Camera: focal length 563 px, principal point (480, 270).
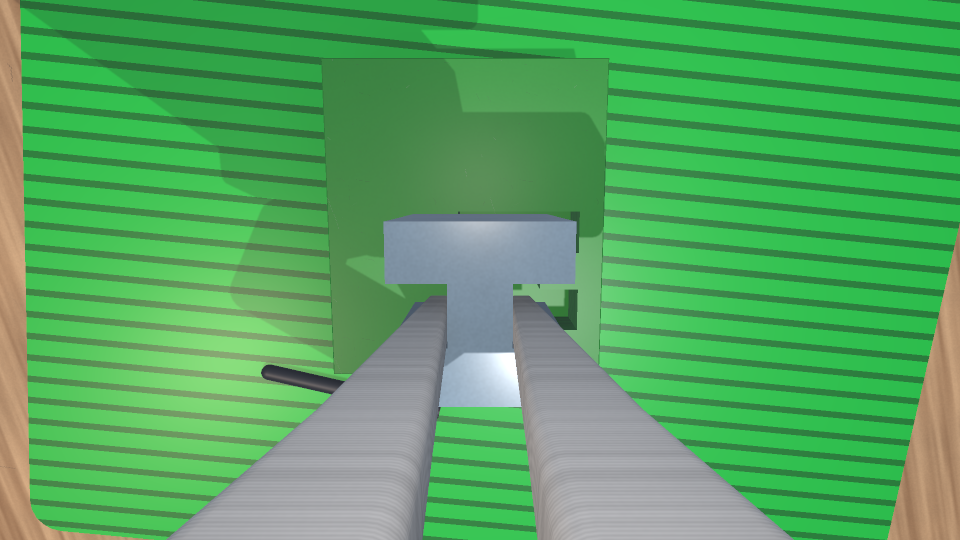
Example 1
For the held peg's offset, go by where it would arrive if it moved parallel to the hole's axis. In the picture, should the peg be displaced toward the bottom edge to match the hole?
Yes
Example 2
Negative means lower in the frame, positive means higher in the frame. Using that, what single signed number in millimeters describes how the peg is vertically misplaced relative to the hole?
+1 mm
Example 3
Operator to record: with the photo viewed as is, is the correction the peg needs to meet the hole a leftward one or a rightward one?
Rightward
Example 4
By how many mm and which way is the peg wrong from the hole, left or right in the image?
12 mm left
